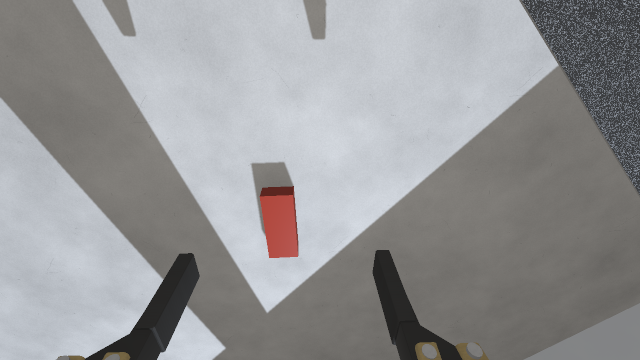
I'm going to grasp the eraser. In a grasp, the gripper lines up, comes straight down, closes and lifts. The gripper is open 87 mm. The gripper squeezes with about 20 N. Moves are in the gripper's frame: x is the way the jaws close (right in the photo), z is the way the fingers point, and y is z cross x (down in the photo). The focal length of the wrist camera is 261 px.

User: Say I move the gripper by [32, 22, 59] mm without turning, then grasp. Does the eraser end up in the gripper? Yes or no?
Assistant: No

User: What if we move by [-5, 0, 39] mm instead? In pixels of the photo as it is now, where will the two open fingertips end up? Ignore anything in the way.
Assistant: [212, 217] and [352, 216]

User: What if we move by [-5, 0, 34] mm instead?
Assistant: [210, 222] and [353, 221]

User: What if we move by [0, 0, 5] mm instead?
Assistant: [201, 256] and [371, 253]

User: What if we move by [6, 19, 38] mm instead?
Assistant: [235, 242] and [367, 240]
